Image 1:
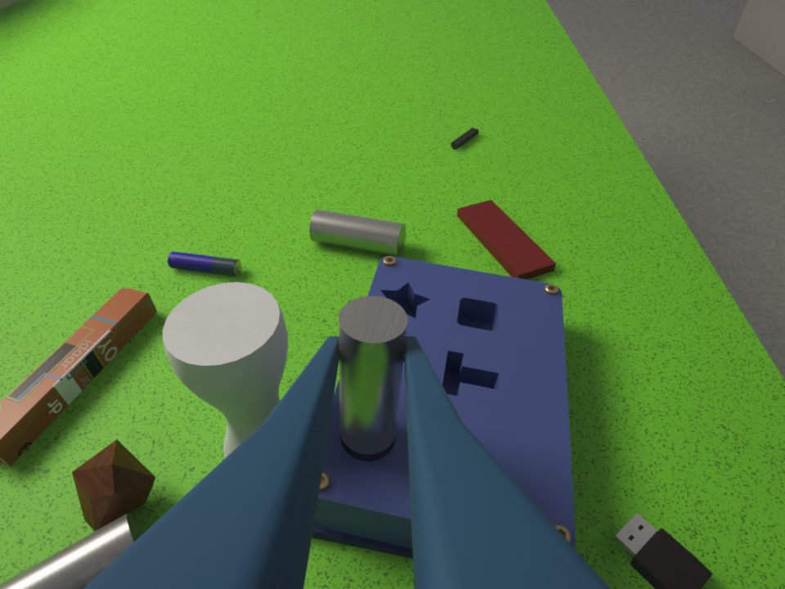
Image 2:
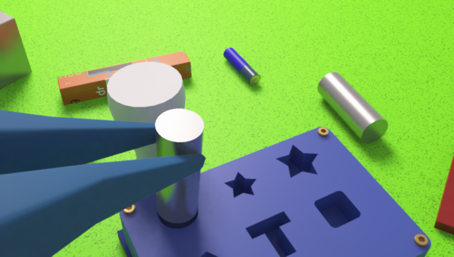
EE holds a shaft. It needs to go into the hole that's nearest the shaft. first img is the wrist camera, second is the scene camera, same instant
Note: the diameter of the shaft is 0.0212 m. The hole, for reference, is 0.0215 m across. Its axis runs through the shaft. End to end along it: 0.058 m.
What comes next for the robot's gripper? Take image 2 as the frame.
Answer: Swing the shaft's back end 4° left and 2° toward the camera, pivoting on its tip. Then guide it straight in.
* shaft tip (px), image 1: (368, 429)
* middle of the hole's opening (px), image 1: (368, 435)
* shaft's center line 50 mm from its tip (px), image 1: (372, 336)
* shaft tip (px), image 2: (177, 206)
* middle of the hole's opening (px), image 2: (177, 211)
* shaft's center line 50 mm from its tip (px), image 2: (179, 137)
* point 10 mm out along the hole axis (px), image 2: (177, 199)
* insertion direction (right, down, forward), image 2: [-0.03, 0.70, 0.72]
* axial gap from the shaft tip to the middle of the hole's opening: 4.2 mm
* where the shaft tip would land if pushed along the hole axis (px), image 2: (177, 211)
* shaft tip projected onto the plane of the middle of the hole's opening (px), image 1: (367, 435)
